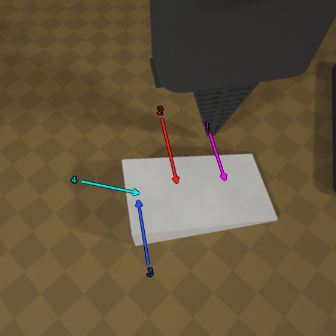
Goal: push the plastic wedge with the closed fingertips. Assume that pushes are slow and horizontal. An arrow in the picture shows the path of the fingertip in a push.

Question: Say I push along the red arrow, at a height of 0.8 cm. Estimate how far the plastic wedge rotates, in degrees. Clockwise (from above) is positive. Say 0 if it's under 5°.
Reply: 0
